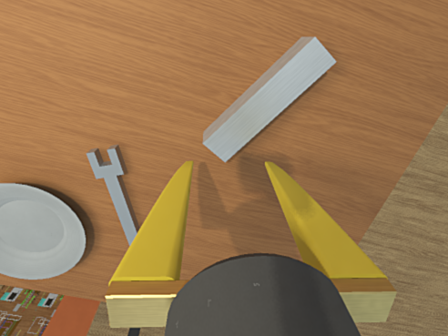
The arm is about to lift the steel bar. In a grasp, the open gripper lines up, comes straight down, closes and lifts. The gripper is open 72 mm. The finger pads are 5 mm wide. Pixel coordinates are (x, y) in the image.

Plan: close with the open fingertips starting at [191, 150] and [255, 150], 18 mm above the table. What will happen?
It slips out as the fingers close.
